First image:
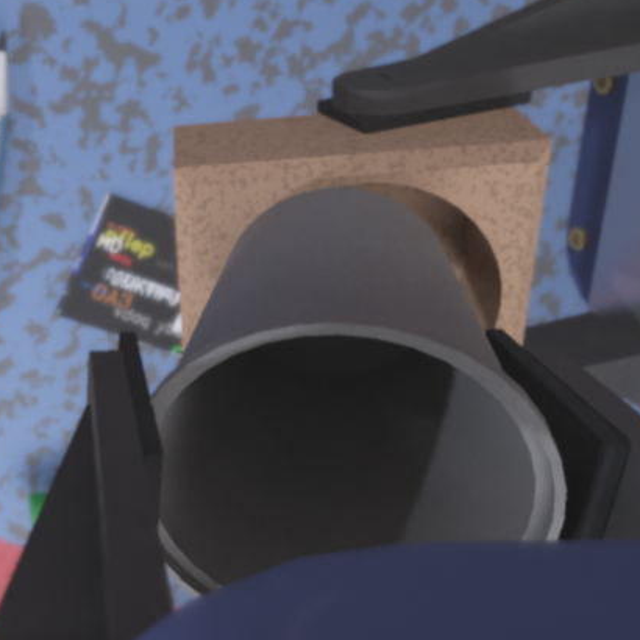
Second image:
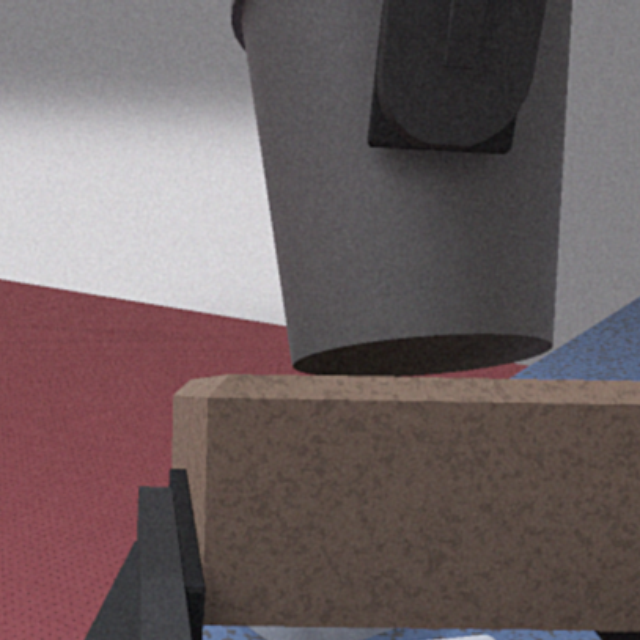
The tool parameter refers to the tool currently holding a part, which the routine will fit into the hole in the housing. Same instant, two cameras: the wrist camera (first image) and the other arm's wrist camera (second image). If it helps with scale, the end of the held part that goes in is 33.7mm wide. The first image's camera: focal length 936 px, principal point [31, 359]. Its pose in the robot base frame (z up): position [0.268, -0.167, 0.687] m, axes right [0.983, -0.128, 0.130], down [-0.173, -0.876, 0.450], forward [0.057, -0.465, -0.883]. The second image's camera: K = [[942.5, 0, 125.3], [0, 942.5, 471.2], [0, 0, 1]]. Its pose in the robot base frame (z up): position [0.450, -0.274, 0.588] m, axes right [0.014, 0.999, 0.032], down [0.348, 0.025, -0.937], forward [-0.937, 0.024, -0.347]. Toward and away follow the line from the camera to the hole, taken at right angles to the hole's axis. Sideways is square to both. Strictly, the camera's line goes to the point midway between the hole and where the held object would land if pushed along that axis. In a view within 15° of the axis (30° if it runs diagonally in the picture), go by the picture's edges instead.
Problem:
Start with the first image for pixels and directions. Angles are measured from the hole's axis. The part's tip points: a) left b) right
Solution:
b
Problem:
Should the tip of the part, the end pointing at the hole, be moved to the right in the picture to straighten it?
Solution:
No
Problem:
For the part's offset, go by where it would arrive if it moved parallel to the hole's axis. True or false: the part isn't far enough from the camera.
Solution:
True
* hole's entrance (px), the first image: [358, 310]
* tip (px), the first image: [332, 288]
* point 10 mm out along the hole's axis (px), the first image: [368, 339]
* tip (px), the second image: [417, 358]
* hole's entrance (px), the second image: [384, 380]
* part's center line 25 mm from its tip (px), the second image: [409, 178]
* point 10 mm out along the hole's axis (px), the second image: [387, 303]
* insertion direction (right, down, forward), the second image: [-0.02, 1.00, 0.08]
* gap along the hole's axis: 3.1 mm
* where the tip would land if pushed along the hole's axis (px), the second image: [416, 381]
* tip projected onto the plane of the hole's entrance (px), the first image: [329, 280]
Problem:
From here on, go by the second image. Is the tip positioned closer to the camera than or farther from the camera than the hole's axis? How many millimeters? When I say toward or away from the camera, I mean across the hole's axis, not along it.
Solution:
farther, 6.0 mm
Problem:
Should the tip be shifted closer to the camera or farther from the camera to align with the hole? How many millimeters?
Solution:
closer, 6.0 mm
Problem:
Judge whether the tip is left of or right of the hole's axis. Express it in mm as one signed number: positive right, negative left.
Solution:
4.2
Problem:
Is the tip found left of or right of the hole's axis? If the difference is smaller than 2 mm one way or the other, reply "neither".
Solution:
right
